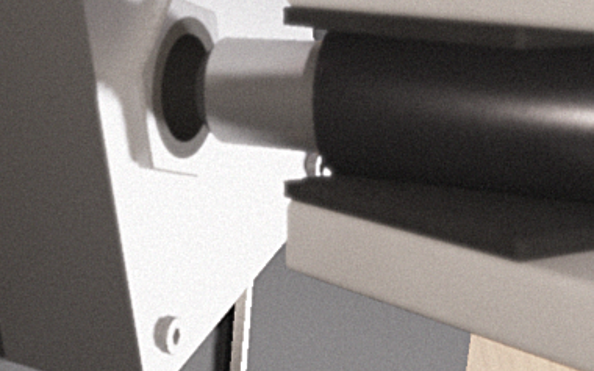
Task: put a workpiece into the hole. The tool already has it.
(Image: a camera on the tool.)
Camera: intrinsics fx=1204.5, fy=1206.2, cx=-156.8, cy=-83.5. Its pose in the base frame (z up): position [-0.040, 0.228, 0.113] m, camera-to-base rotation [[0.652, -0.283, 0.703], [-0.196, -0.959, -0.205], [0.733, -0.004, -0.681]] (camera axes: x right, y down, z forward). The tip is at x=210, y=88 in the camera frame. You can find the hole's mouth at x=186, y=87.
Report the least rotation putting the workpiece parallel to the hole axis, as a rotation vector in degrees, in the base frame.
[0, -3, 0]
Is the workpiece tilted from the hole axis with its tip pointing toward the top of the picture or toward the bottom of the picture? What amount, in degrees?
down, 1°
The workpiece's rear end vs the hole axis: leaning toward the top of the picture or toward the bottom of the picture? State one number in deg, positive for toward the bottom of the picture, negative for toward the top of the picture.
-1
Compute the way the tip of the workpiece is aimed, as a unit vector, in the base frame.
[-0.06, 0.00, -1.00]
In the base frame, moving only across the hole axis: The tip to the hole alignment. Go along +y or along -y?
+y
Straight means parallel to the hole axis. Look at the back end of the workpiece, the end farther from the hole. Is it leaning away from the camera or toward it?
Away
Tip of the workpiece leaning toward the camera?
Yes
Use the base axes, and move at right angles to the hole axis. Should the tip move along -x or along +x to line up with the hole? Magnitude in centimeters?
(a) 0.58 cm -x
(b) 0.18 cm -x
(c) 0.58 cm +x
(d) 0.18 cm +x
b
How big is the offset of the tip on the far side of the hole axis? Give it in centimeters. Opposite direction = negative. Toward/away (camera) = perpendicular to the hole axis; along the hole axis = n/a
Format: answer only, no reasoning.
0.19
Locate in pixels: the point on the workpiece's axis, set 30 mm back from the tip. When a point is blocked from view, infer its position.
x=505, y=111
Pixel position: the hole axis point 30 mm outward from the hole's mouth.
x=473, y=116
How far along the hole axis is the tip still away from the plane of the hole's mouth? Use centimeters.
0.20 cm
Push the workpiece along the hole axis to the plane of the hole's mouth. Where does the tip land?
x=194, y=87
